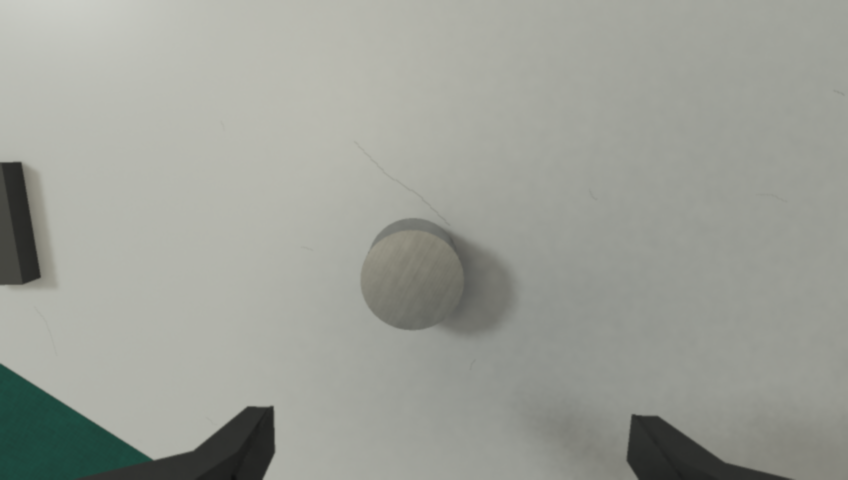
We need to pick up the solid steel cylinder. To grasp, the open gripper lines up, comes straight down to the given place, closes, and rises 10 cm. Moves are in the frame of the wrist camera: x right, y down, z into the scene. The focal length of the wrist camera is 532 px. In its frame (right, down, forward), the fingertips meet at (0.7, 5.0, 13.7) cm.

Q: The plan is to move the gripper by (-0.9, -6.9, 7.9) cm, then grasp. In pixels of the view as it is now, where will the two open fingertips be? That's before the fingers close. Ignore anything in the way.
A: (308, 188) and (532, 194)

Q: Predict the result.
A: The fingers miss it, and close on air.

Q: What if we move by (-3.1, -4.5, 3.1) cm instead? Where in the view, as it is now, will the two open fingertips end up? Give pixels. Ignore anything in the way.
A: (204, 250) and (493, 258)
